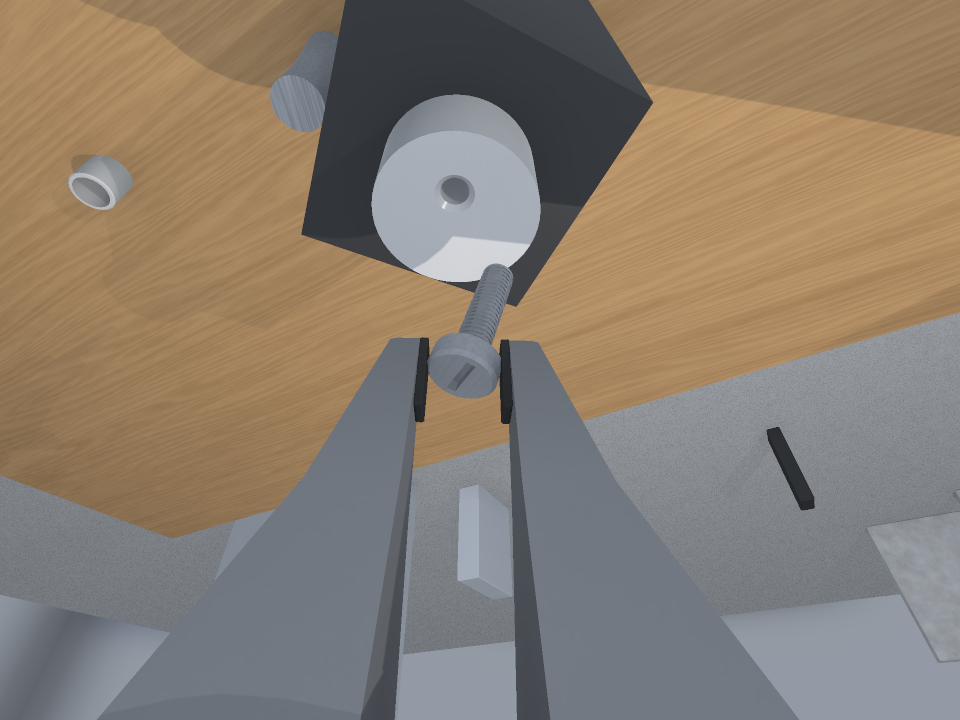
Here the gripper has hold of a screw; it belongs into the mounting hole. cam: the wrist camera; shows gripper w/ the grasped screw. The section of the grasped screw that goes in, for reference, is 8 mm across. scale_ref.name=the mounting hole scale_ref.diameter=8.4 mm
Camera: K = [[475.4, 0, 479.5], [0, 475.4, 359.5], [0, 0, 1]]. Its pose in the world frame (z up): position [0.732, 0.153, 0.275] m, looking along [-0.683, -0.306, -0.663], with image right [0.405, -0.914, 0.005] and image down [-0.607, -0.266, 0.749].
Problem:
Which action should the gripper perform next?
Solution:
Swing the screw's tail end 14.8° right, pivoting on its leading end. Move the screw 11.8 mm left and 5.0 mm toward the camera. Then push it straight in.
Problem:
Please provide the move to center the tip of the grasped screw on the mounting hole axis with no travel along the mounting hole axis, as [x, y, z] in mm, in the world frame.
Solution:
[-0.1, 12.8, 0.0]
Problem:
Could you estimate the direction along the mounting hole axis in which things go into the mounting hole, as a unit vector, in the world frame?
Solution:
[0.00, 0.00, -1.00]
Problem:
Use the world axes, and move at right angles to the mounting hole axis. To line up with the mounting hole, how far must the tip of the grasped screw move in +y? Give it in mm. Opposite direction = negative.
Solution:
12.8
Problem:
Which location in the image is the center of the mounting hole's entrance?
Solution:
(454, 194)
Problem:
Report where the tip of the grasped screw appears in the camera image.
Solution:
(498, 275)
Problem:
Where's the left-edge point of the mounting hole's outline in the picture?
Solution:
(440, 194)
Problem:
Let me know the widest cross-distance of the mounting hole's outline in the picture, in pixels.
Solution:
29 px
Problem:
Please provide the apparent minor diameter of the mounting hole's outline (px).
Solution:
27 px
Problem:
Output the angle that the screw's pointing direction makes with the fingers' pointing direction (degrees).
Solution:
14.8°
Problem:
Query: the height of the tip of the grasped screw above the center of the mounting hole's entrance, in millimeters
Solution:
30.6 mm
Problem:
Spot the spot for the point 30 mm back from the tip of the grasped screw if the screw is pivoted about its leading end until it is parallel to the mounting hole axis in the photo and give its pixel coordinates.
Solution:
(502, 365)
